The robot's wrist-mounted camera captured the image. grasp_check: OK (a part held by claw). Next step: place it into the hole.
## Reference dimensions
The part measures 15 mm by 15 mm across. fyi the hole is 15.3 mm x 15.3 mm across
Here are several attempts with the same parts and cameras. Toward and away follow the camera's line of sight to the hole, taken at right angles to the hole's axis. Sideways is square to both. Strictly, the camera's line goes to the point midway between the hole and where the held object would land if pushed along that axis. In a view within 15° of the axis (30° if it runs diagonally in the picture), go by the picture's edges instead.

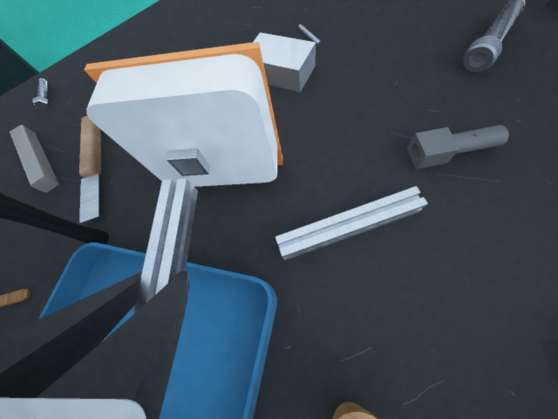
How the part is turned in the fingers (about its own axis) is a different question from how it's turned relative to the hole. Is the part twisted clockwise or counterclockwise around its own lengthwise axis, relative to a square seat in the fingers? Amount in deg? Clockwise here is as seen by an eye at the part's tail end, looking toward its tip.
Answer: counterclockwise, 6.7°

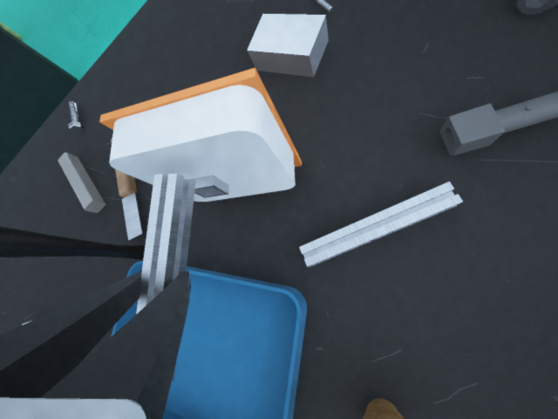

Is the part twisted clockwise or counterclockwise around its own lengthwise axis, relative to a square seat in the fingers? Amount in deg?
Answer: counterclockwise, 17.7°

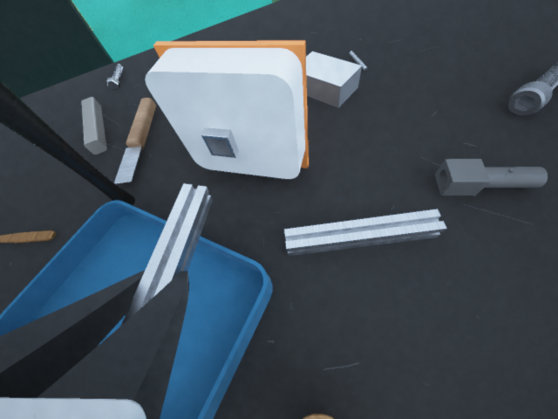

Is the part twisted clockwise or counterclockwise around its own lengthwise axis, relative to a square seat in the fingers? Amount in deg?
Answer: clockwise, 0.8°

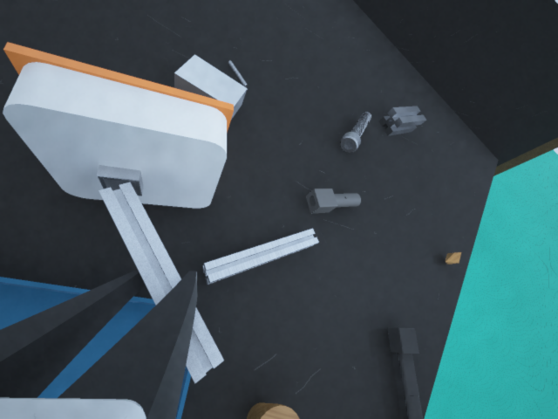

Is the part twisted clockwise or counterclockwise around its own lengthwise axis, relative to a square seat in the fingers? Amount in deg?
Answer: clockwise, 28.0°

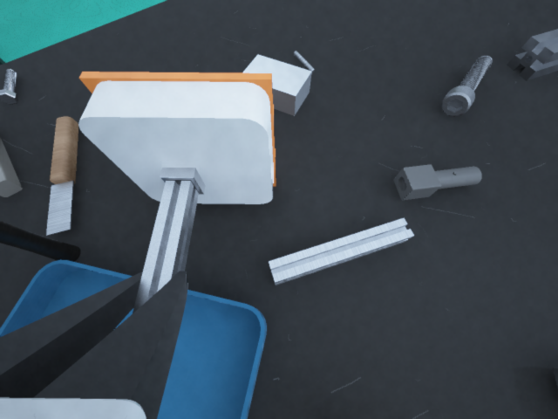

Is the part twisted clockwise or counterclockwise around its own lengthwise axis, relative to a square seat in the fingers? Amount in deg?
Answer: 0.0°

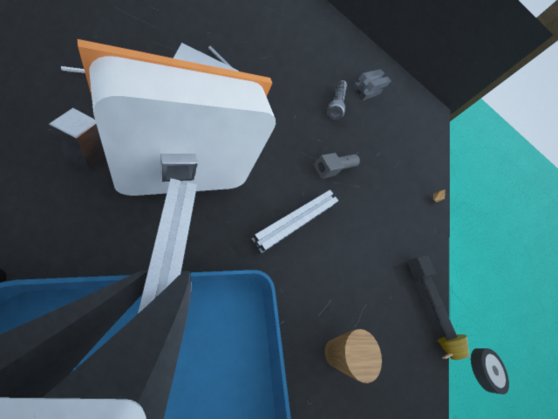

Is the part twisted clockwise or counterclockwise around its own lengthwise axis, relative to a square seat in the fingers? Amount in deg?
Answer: clockwise, 26.4°

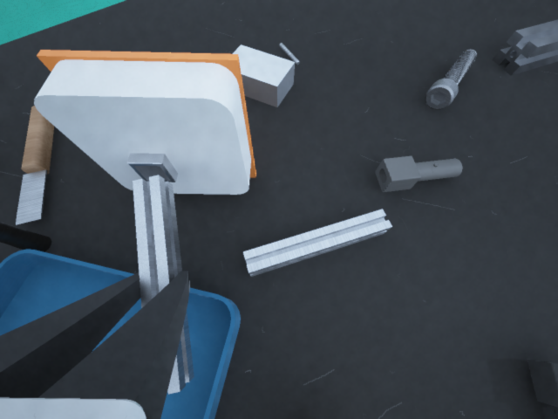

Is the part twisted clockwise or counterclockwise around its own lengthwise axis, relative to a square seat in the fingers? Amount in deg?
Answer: counterclockwise, 3.7°

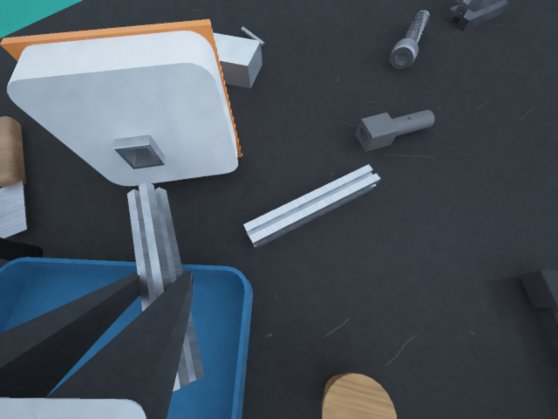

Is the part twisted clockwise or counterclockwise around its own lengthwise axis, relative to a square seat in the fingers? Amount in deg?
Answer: counterclockwise, 23.0°
